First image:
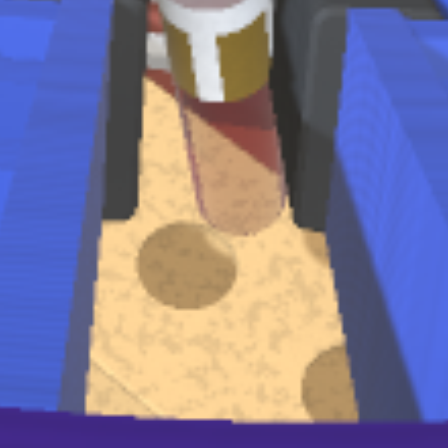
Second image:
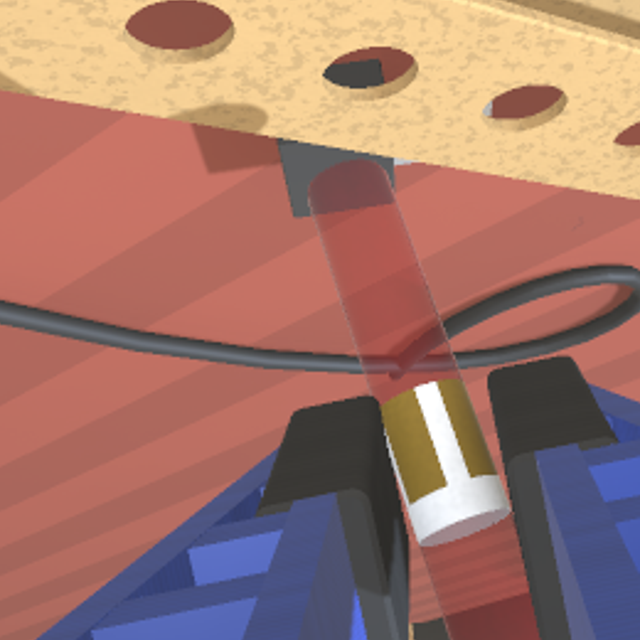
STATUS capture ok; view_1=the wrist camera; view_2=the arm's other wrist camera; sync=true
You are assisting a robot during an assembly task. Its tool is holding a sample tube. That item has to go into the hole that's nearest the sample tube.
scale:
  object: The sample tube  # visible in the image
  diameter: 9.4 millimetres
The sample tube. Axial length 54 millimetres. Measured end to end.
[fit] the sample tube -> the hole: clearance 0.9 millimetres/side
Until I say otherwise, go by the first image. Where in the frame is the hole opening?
[187, 265]
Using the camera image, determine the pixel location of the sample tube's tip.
[242, 200]
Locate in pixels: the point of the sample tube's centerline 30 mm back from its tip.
[220, 38]
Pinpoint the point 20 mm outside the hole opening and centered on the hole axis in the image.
[198, 180]
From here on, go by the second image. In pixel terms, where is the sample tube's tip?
[345, 180]
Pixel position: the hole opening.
[370, 75]
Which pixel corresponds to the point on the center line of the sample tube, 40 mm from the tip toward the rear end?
[464, 524]
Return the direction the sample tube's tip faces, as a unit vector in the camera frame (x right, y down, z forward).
[-0.33, -0.83, 0.44]
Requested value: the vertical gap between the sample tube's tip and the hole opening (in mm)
12 mm
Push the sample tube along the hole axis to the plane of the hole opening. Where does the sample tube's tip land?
[331, 94]
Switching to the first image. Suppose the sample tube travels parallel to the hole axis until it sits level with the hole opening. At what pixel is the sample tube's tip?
[232, 248]
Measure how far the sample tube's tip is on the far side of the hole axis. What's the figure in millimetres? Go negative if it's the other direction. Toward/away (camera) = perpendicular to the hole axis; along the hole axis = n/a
3
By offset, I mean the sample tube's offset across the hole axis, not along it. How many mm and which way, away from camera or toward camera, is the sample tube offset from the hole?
3 mm away from the camera.
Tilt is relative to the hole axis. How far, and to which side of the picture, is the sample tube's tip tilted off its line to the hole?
9° to the right
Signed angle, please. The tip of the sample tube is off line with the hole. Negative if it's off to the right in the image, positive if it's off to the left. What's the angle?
-9°
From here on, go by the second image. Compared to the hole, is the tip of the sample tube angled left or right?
Left.
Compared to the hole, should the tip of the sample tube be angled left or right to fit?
Right.
